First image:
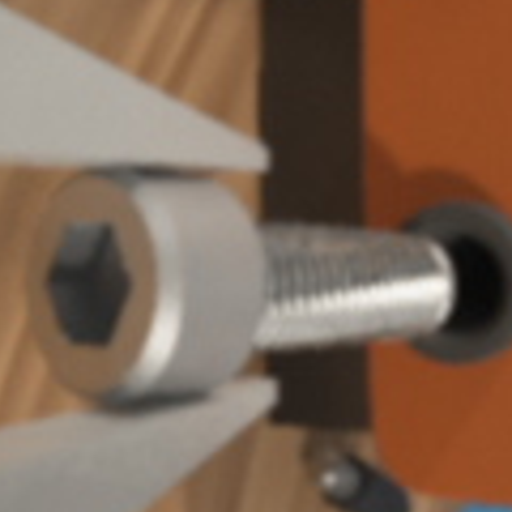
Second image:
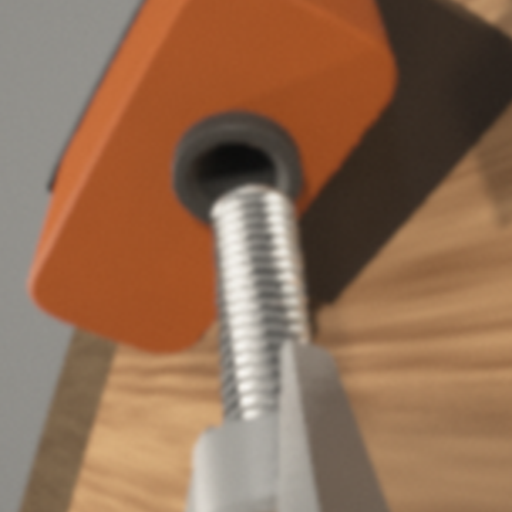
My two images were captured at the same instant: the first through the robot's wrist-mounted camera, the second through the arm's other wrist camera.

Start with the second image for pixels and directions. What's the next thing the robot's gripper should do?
Tilt the held screw's rear end 3.0° left and 6.6° toward the camera, pivoting on its tip. Move the held screw 3.2 mm left and 2.1 mm toward the camera. Then guide it straight in.
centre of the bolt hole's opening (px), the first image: (450, 284)
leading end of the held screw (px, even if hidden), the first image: (409, 286)
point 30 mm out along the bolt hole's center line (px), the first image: (361, 301)
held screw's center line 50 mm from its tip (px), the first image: (177, 285)
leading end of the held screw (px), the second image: (253, 213)
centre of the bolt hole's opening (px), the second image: (237, 181)
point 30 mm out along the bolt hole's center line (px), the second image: (236, 292)
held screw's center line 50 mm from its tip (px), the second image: (275, 454)
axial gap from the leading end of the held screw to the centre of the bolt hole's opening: 7.1 mm
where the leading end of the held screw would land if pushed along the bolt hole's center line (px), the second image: (253, 189)
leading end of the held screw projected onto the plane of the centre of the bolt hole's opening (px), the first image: (428, 283)
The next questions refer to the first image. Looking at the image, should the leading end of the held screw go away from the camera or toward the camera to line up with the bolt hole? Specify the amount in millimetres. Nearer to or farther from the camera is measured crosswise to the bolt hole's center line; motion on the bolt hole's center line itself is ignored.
toward, 3.7 mm
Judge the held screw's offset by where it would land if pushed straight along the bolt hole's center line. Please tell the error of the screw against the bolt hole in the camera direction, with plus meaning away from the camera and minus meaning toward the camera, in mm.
+3.7 mm
